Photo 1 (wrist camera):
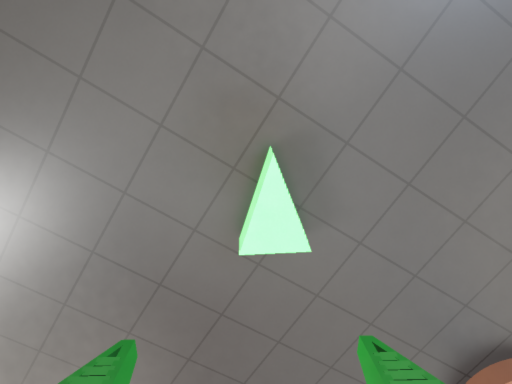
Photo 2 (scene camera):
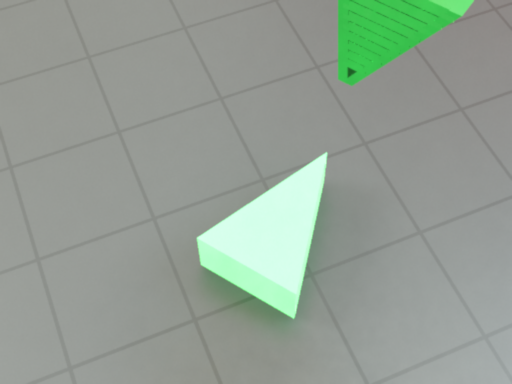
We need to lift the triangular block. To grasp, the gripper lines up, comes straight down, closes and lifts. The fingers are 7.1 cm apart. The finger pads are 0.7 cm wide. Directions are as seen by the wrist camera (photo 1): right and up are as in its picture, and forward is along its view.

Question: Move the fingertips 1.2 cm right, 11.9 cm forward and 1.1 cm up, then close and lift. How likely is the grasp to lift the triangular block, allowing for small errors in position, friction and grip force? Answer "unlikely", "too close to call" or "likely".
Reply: too close to call

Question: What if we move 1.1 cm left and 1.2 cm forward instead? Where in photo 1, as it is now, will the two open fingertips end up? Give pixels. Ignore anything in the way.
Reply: (117, 332) and (317, 329)

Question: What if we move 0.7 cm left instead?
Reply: (115, 348) and (337, 344)

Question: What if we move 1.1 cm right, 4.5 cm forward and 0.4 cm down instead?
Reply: (195, 311) and (353, 309)

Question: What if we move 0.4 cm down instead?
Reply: (136, 361) and (358, 357)
